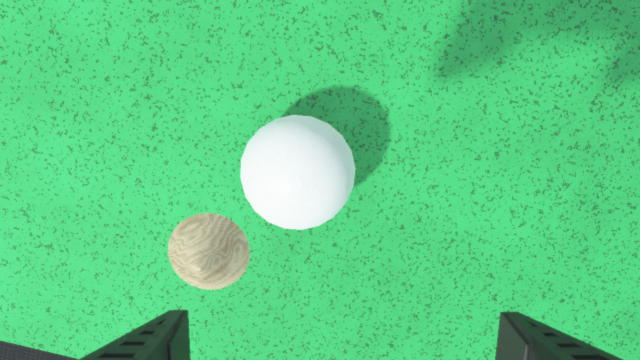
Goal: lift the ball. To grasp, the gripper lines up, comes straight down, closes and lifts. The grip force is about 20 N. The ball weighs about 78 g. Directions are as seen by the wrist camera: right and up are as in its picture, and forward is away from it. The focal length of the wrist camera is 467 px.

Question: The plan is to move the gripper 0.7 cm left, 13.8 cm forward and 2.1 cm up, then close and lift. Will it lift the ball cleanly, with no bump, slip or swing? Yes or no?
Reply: No

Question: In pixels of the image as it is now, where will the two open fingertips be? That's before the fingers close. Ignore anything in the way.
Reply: (245, 216) and (391, 218)

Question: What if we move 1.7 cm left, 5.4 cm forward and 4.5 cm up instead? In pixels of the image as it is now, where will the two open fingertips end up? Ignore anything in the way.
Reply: (185, 169) and (400, 171)

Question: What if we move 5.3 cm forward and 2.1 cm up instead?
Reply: (228, 234) and (443, 236)
